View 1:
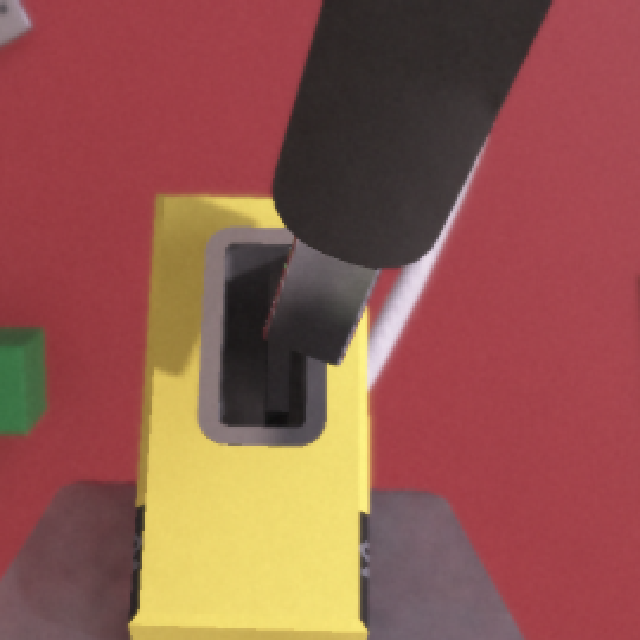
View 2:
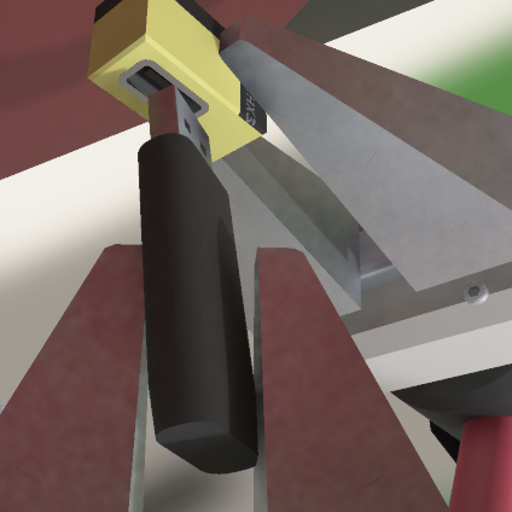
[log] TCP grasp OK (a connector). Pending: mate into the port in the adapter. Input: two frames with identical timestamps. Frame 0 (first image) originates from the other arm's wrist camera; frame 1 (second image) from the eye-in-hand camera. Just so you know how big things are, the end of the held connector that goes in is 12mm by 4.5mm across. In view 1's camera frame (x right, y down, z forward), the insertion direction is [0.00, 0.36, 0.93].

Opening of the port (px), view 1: x=264, y=333
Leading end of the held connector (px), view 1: x=331, y=269
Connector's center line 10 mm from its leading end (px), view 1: x=377, y=149
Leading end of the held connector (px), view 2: x=179, y=116
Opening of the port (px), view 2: x=164, y=94
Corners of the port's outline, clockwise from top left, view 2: x=124, y=80, x=147, y=64, x=203, y=107, x=180, y=121
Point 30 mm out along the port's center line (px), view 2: x=155, y=257
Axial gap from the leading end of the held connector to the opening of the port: 6.7 mm
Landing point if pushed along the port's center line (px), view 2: x=180, y=83
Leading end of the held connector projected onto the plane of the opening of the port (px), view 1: x=324, y=334
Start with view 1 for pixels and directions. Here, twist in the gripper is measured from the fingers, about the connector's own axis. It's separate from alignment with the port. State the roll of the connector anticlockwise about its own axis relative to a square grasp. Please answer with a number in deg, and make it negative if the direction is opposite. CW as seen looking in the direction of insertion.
26
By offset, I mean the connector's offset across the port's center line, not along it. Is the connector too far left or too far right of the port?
right
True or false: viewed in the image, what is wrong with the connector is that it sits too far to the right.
True
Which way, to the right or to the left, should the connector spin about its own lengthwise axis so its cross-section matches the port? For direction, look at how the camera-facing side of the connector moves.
Right
